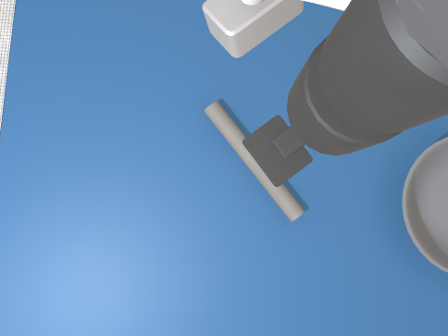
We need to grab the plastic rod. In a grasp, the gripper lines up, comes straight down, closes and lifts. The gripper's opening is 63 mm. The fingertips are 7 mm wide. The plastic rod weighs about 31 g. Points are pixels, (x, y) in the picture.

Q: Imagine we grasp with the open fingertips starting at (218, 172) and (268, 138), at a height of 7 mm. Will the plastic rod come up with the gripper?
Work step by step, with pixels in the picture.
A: Way in: clear.
The fingers overlap it by 10 mm from their tips.
Width at the pads: 17 mm
Once gripped, the pads press on it about 5° from head-on.
Weight: about 31 g
Center of mass: (253, 160), 11 mm horizontally from the middle of where it's gripped
The pads can hold that.
Answer: Yes
